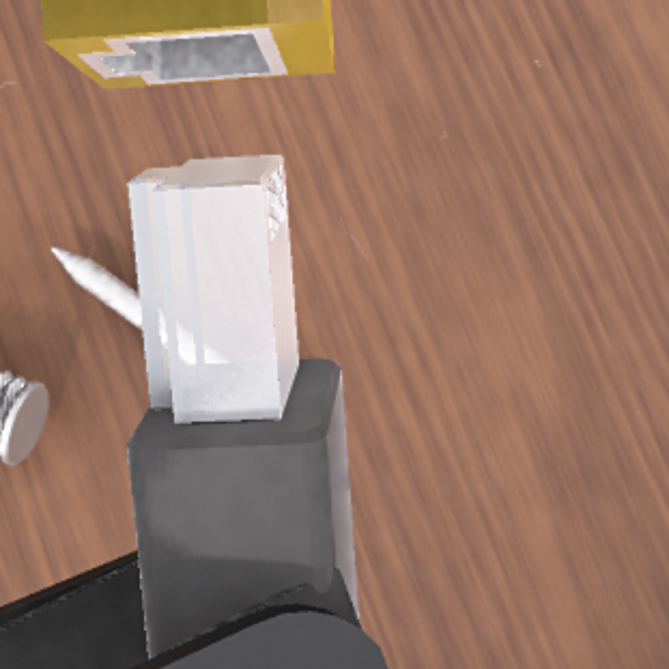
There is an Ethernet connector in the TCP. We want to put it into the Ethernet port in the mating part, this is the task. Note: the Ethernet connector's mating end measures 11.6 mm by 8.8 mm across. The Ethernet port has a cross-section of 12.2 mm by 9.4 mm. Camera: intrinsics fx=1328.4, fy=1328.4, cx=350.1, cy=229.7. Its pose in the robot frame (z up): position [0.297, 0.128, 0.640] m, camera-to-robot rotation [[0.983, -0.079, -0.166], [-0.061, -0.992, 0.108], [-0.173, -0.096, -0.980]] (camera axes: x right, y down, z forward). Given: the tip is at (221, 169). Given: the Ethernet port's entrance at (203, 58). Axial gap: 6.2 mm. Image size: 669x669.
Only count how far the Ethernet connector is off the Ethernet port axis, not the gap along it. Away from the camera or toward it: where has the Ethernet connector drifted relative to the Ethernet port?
Away from it
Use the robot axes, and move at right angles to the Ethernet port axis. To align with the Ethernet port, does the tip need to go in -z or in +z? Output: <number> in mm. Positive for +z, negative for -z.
+4.9
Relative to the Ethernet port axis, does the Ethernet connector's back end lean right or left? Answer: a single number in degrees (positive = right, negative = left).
+1
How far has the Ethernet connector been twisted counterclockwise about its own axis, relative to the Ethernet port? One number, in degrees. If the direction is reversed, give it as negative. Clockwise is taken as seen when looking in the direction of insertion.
+3
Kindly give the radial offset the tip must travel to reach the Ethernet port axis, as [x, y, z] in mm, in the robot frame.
[0.6, -0.2, 4.9]
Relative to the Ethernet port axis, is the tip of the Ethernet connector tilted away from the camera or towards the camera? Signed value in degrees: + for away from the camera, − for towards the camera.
-14
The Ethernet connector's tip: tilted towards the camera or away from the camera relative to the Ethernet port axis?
Towards
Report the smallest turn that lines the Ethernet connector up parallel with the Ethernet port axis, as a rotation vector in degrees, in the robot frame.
[-14, 0, 3]
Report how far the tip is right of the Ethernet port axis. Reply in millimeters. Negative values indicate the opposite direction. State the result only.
+0.7
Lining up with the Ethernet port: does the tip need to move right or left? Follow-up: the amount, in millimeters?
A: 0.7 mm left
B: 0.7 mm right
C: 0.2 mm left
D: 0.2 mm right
A
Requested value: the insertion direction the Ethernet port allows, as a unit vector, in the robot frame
[0.00, 1.00, 0.05]
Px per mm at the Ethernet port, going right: 16.7
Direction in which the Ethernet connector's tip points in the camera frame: [-0.07, -0.98, -0.19]
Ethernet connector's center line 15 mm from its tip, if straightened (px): (236, 405)
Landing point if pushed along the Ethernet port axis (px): (215, 72)
